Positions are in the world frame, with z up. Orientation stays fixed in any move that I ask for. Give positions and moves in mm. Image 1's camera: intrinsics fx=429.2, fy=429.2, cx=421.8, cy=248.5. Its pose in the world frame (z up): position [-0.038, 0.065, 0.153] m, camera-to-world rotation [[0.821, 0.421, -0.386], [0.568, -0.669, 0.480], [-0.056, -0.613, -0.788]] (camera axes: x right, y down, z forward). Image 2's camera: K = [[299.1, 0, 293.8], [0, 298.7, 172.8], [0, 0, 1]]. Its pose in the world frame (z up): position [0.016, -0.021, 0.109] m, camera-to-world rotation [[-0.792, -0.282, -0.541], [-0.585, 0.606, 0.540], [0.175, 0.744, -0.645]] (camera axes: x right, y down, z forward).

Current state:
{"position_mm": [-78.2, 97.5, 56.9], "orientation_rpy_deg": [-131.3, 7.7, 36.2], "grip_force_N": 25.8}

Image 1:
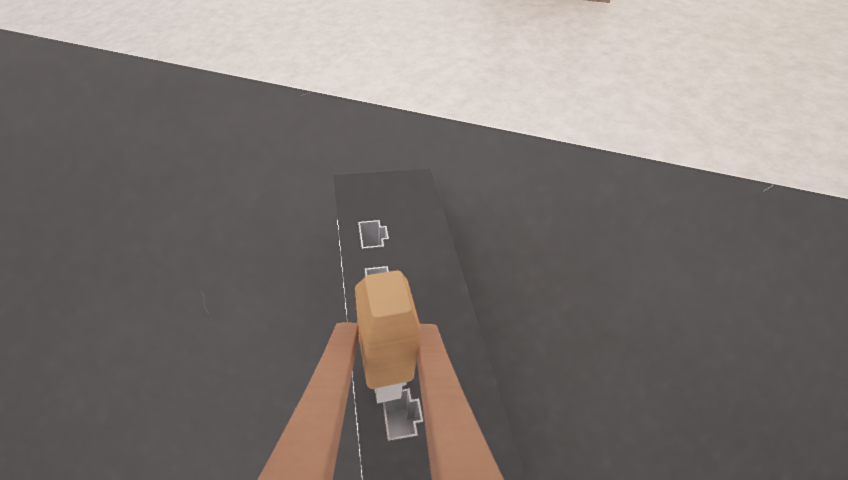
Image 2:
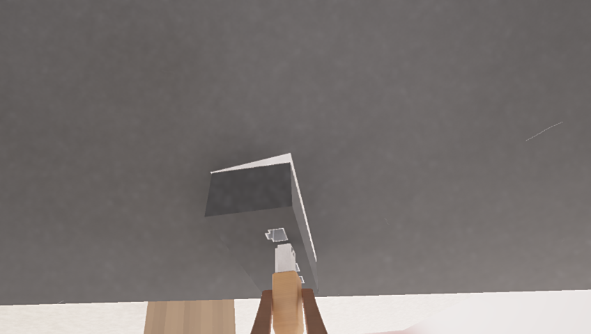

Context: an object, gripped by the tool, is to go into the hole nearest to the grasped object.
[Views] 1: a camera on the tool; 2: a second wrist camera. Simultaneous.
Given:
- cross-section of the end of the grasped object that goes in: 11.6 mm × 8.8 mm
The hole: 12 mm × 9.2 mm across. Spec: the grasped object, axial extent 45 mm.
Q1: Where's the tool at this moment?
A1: [-78.2, 97.5, 56.9]
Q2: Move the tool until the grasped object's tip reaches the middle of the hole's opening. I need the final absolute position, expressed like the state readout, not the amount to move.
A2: [-70.7, 93.3, 52.5]
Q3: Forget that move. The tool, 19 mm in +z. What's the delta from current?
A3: [0.0, 0.0, 19.0]
